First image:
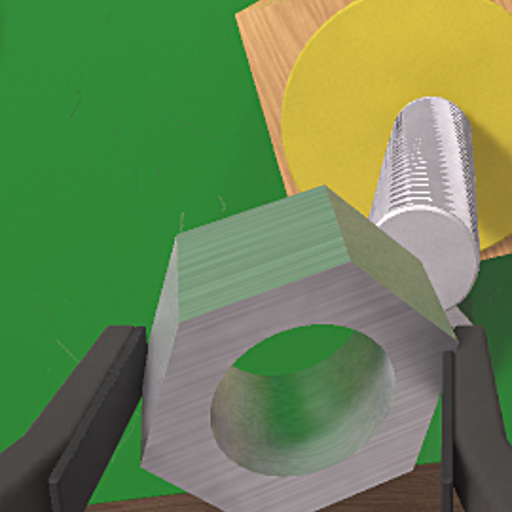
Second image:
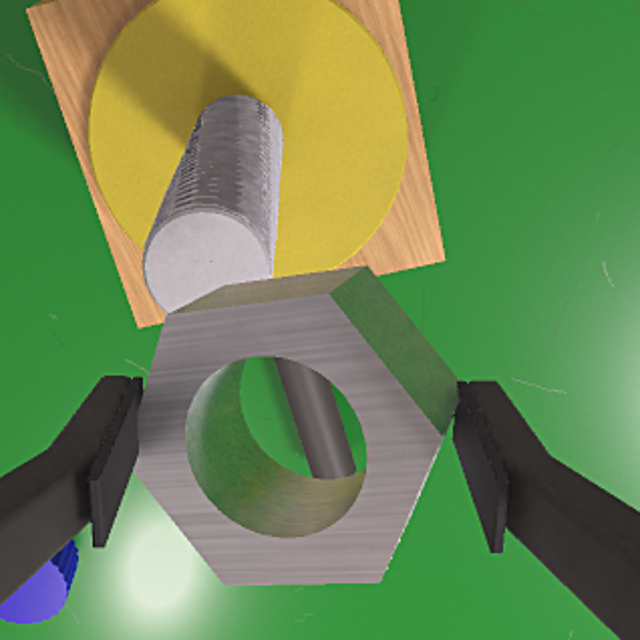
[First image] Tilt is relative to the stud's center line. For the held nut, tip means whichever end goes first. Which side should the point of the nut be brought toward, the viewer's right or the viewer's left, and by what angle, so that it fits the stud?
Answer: The viewer's right, 19.6°

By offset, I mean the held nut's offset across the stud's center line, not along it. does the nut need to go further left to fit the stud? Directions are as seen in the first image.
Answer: no

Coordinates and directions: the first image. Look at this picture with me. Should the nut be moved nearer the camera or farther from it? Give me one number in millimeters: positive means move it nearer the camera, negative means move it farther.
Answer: -2.3 mm

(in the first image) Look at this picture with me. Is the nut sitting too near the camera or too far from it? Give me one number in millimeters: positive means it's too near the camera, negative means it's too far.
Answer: +2.3 mm

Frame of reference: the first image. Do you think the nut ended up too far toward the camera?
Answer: Yes

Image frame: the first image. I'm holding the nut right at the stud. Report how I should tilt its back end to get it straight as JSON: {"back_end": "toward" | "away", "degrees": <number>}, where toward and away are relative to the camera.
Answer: {"back_end": "toward", "degrees": 7.0}

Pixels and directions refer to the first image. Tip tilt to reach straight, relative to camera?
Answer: 7.0° away from the camera.

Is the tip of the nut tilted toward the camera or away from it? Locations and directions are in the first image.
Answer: toward
